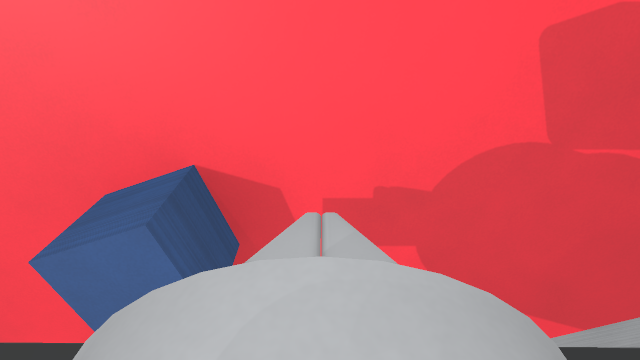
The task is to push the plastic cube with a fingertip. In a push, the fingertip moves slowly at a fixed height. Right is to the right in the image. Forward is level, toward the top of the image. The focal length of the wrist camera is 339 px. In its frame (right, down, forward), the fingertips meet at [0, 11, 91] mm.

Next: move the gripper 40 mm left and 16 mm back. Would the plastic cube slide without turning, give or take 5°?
Yes.

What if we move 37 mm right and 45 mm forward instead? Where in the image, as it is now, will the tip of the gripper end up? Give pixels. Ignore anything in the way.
[497, 41]

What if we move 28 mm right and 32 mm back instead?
[410, 306]
